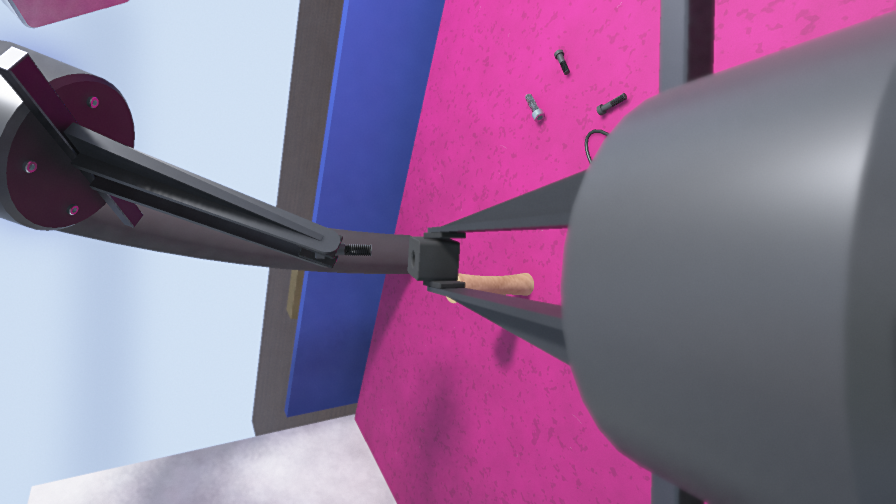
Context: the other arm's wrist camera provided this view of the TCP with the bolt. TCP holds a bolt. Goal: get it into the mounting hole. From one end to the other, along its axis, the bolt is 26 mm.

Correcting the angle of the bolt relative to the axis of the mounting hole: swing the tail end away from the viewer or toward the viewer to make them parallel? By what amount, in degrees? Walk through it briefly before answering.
If it were straight, the bolt would be seen about 83° from end-on
It's seen about 83° from end-on
Its tail end leans 83 - 83 = 0°
Answer: 0°
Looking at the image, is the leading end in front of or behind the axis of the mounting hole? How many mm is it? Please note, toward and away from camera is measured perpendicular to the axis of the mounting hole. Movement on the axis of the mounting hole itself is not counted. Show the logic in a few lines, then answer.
Leading end at (371,250), mounting hole at (412,259)
Gap along the axis ≈ 14.6 mm
Pushed straight in, it lands at (400,251)
Its miss has a component of 12.4 px away from the viewer
Scale that way ≈ 0.42 px/mm
Offset = 12.4 / 0.42 = 29.5 mm
Answer: 29.5 mm behind
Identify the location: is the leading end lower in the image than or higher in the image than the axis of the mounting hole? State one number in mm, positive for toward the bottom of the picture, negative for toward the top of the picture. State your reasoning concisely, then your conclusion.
Leading end at (371,250), mounting hole at (412,259)
Gap along the axis ≈ 14.6 mm
Pushed straight in, it lands at (400,251)
Its miss has a component of 8.1 px toward the top of the picture
Scale that way ≈ 2.13 px/mm
Offset = 8.1 / 2.13 = 3.8 mm
Answer: -3.8
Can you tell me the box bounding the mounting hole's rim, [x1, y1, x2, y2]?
[411, 251, 414, 267]
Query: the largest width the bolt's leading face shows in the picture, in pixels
12
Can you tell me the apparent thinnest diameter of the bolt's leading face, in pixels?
1
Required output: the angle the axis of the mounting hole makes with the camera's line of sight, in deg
78
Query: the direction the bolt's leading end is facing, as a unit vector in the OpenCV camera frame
[0.96, 0.03, 0.29]
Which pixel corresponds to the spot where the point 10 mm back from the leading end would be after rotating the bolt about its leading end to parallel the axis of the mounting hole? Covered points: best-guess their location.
(350,249)
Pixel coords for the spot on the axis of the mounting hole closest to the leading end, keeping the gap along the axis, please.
(379,258)
